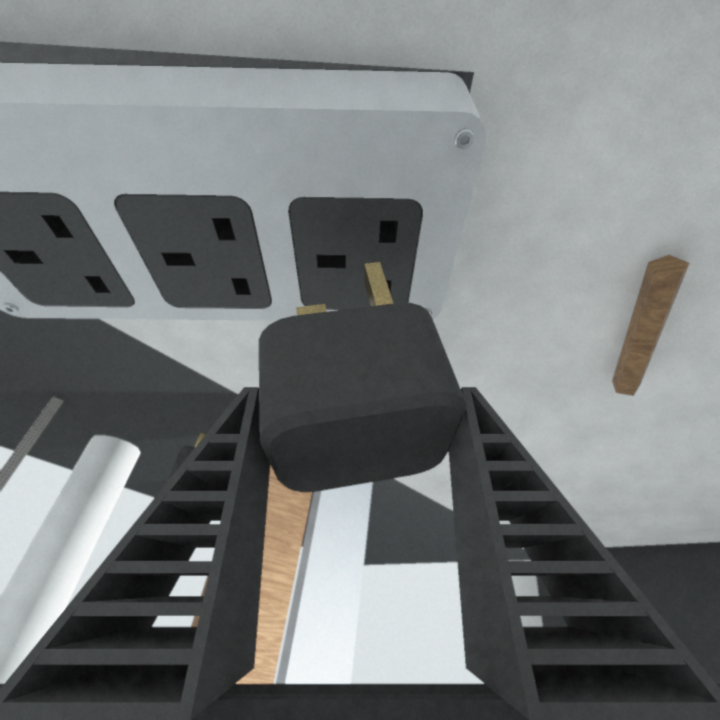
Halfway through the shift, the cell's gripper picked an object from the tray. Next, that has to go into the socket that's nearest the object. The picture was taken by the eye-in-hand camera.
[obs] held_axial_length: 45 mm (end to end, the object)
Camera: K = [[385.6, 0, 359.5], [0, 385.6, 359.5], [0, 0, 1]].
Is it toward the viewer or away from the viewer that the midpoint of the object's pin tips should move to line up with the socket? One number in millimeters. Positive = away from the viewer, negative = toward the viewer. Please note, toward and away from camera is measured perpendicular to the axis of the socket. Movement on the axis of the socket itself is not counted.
0.1
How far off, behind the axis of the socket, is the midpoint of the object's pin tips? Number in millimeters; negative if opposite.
-0.1
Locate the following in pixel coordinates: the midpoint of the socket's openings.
(355, 261)
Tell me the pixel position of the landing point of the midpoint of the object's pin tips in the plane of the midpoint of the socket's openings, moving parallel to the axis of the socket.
(339, 261)
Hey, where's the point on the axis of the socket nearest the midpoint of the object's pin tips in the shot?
(354, 306)
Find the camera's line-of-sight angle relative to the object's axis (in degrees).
44
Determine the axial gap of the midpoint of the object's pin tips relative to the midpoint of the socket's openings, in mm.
19.8
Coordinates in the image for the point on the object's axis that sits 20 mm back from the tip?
(348, 361)
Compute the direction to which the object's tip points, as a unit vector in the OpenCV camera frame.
[-0.17, -0.78, 0.60]
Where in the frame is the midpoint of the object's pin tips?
(337, 306)
